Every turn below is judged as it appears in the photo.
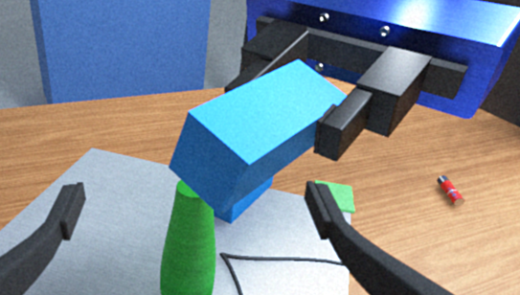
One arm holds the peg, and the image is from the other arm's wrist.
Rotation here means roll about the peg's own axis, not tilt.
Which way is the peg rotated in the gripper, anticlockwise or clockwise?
Clockwise
